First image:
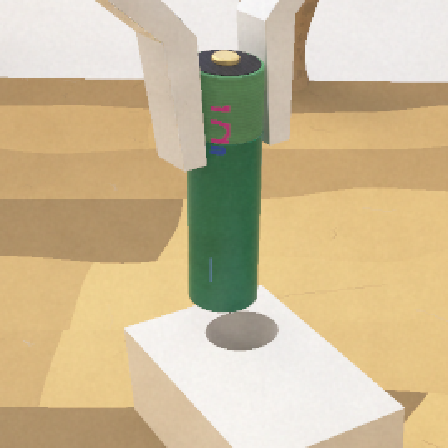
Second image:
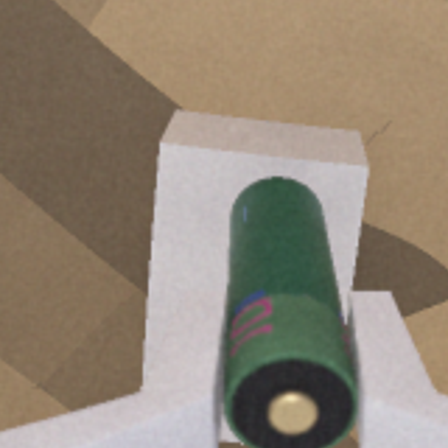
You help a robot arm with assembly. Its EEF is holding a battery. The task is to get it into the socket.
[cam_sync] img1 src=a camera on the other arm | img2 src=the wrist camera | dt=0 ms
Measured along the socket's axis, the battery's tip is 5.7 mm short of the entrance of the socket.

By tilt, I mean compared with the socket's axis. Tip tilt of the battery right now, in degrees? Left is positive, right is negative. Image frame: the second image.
+2.5°
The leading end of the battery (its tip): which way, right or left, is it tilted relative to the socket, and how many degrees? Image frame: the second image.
Left, 2.5°
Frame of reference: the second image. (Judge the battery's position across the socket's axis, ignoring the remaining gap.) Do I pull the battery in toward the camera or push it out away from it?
Push it out away from the camera, 6 mm.
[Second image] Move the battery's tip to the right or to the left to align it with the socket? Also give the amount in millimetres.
0 mm
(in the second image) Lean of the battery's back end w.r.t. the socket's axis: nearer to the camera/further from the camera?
further
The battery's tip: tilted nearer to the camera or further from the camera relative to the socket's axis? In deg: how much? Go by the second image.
3.3° nearer
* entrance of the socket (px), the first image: (242, 330)
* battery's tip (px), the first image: (223, 295)
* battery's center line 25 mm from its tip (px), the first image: (224, 186)
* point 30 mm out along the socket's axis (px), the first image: (234, 199)
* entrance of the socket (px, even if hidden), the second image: (278, 240)
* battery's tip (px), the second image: (276, 218)
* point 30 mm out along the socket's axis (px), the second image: (276, 325)
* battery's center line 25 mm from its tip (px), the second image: (283, 297)
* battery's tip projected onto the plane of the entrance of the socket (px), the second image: (277, 205)
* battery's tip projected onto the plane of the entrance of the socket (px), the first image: (224, 318)
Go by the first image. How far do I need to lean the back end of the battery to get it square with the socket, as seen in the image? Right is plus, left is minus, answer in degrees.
-3.8°
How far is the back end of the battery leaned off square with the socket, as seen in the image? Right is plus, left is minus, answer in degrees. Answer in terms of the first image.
3.8°
